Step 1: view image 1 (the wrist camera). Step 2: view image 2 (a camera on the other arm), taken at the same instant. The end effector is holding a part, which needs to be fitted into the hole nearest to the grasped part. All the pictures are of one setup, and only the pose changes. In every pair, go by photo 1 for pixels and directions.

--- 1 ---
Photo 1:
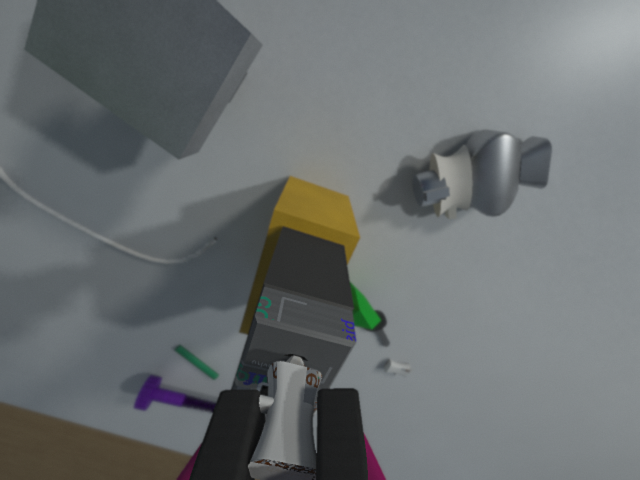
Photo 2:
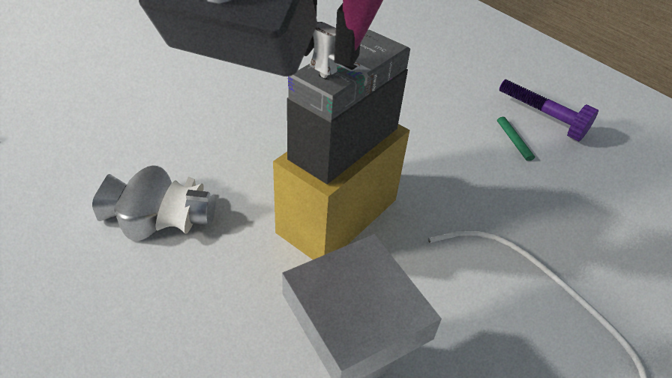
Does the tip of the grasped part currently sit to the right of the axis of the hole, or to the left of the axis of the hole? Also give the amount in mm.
0.0 mm
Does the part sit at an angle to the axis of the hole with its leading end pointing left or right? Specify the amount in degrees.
0°
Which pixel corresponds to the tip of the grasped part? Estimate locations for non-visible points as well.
(296, 356)
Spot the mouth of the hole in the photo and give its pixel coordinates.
(296, 356)
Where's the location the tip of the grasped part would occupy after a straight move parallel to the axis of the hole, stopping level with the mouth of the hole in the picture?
(296, 356)

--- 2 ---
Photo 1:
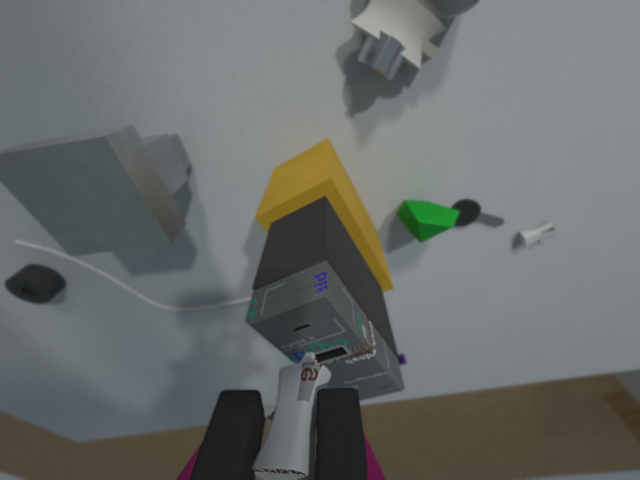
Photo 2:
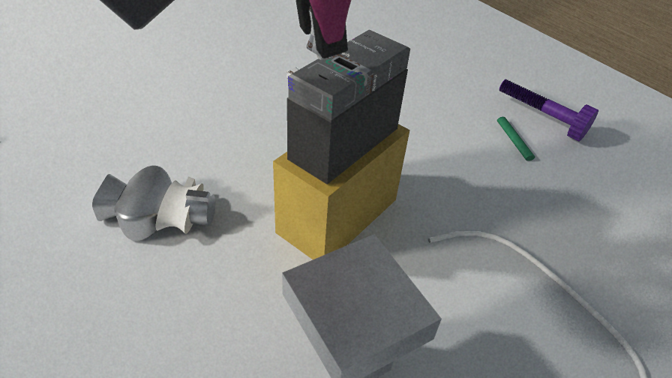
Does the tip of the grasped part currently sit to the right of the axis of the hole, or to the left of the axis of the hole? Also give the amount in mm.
right, 2.6 mm
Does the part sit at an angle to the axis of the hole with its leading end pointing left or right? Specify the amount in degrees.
right, 9°
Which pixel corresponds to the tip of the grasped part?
(308, 353)
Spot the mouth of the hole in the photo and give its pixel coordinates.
(301, 327)
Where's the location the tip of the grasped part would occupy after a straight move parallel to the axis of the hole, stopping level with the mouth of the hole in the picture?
(310, 324)

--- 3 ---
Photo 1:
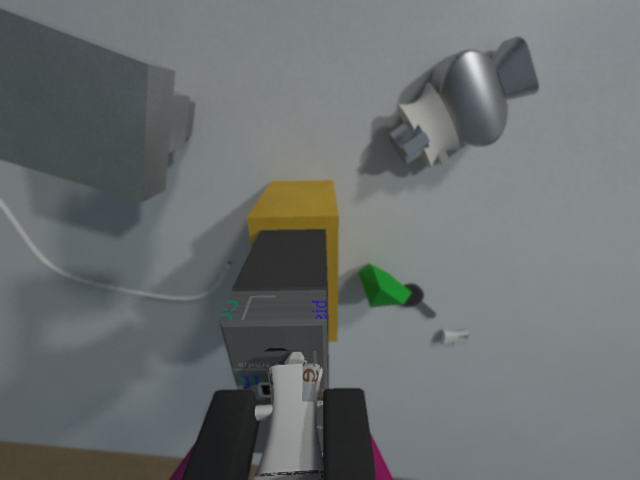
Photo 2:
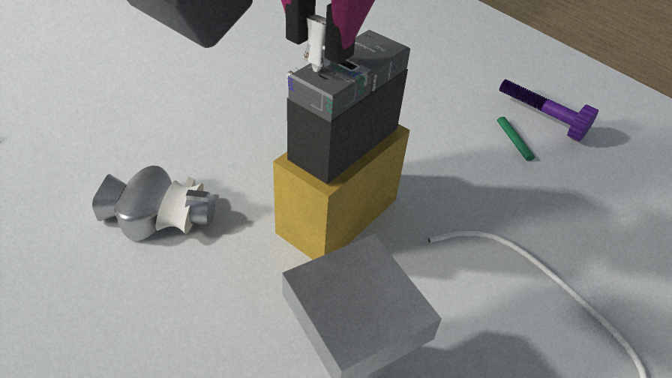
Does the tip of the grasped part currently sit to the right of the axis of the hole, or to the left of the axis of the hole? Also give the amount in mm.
right, 5.5 mm
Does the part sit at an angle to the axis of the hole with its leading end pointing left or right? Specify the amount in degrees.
left, 4°
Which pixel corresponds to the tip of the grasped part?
(296, 352)
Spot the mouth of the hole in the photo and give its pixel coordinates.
(276, 349)
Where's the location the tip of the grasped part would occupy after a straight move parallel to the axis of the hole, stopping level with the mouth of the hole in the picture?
(296, 350)

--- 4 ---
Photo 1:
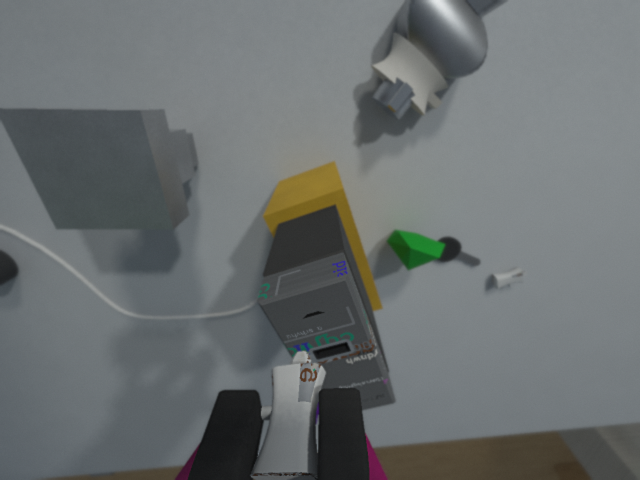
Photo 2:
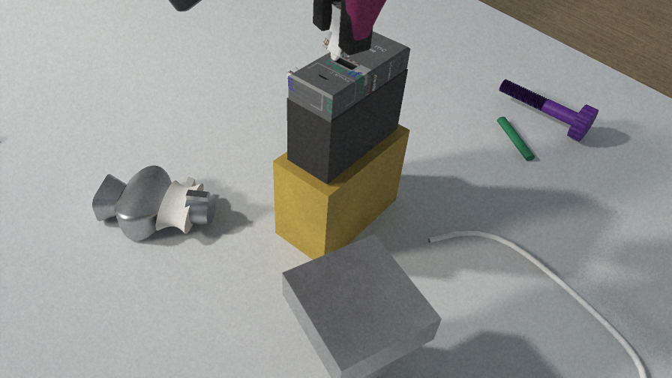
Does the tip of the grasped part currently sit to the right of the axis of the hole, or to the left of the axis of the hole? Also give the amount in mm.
left, 3.2 mm
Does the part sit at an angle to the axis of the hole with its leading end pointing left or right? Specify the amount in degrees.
right, 3°
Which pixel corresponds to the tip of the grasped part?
(300, 351)
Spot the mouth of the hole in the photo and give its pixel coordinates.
(313, 314)
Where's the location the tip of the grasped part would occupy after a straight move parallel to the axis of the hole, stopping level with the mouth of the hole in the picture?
(302, 321)

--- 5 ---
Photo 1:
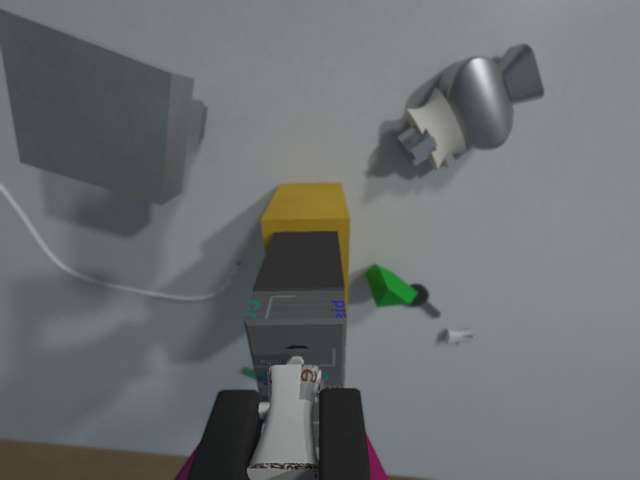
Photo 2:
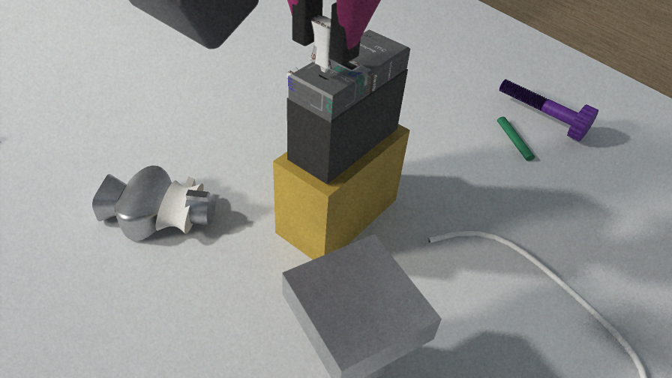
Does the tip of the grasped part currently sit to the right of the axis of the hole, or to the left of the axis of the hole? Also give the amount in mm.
0.0 mm
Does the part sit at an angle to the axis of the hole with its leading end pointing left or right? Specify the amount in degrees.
0°
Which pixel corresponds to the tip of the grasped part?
(296, 356)
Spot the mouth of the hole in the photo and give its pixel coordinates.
(297, 347)
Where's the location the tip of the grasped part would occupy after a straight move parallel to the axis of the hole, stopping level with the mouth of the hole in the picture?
(297, 347)

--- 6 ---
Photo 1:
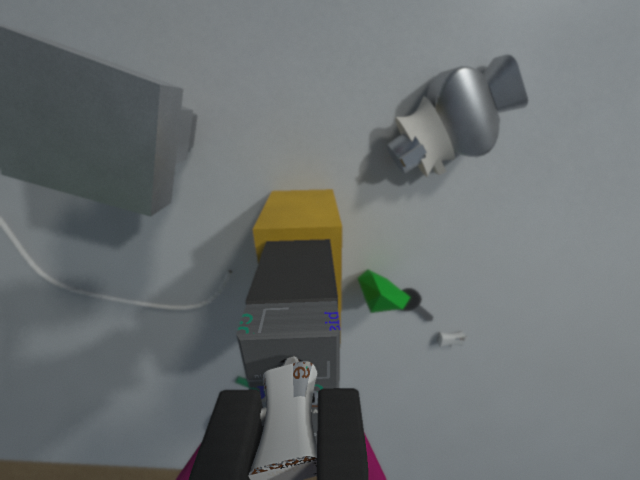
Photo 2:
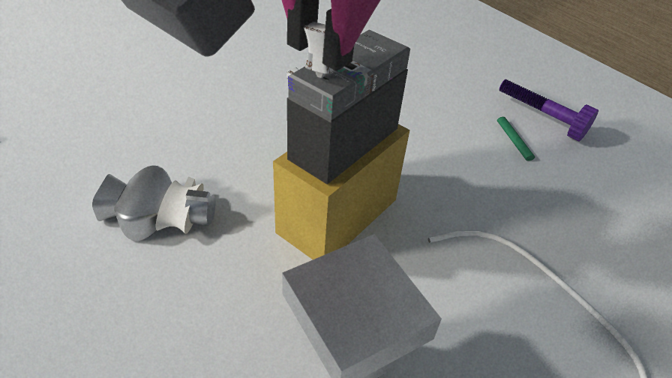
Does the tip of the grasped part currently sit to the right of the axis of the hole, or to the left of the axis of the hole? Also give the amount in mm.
left, 0.2 mm
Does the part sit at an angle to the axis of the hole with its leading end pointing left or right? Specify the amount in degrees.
left, 2°
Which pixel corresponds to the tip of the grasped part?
(290, 357)
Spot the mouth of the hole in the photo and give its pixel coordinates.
(291, 360)
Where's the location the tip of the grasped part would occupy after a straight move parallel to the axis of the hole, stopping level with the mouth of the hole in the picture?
(291, 354)
